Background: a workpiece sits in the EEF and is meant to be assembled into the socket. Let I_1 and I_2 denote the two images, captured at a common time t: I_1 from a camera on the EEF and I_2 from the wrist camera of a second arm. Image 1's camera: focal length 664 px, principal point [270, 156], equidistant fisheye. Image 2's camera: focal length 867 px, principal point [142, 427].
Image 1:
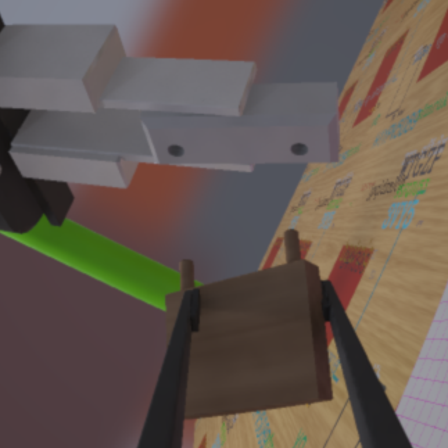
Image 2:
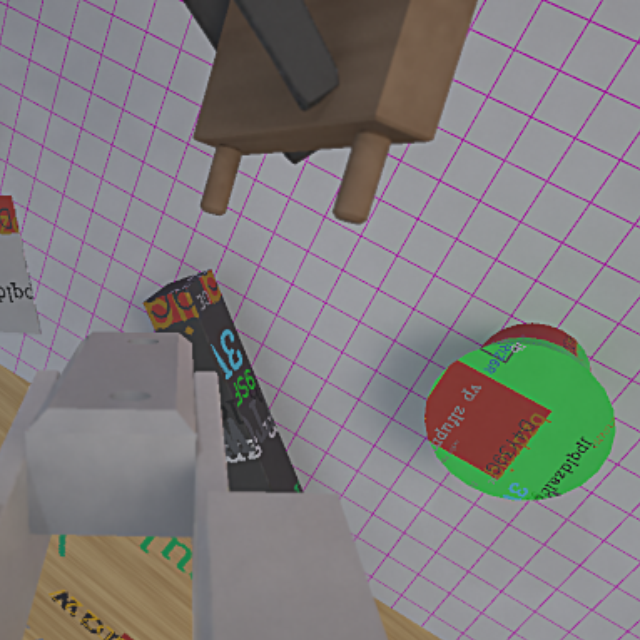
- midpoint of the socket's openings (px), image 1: [236, 150]
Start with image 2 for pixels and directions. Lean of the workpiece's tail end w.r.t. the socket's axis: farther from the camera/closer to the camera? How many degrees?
farther, 9 deg
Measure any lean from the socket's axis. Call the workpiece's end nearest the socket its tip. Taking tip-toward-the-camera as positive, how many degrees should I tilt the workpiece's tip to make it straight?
-9 degrees
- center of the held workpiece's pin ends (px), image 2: [270, 216]
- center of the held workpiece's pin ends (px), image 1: [236, 246]
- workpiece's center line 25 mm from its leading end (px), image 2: [322, 40]
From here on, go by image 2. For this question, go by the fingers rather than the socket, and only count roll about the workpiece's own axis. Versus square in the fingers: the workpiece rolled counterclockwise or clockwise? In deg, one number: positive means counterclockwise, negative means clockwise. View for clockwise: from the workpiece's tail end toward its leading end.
31
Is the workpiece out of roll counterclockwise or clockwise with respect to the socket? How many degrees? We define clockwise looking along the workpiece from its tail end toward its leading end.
counterclockwise, 24 deg
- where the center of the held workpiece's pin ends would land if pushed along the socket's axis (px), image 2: [264, 367]
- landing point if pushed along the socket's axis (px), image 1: [244, 190]
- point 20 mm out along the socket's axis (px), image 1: [228, 201]
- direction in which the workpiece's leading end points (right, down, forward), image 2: [-0.27, 0.95, 0.15]
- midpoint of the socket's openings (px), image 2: [137, 365]
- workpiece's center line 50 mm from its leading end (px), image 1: [247, 410]
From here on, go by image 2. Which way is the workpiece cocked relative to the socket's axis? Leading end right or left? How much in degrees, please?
left, 15 deg
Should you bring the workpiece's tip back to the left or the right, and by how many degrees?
The right, 15°
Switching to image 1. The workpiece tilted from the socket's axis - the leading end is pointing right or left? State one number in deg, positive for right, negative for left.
-11
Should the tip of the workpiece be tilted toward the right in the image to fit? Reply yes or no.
yes
